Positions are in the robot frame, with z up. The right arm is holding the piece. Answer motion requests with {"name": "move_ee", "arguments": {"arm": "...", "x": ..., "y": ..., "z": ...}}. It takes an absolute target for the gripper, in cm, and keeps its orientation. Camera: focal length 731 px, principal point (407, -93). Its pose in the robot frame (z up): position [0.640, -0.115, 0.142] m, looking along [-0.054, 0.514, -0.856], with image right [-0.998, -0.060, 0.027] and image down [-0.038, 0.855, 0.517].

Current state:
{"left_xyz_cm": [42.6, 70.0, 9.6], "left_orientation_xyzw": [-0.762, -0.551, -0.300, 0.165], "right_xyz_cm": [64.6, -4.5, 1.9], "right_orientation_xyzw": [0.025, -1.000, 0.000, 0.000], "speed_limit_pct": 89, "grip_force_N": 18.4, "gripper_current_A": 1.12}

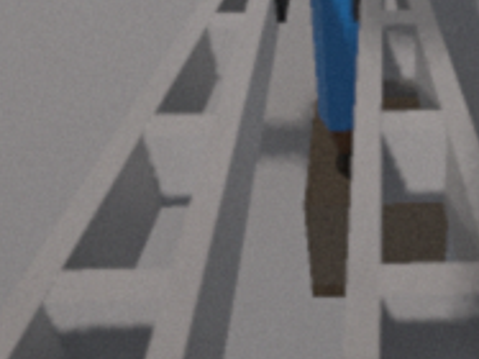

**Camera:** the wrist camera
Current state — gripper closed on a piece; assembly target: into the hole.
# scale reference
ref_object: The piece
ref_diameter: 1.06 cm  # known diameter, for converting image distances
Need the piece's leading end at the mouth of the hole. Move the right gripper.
{"name": "move_ee", "arguments": {"arm": "right", "x": 64.3, "y": -4.4, "z": 1.9}}
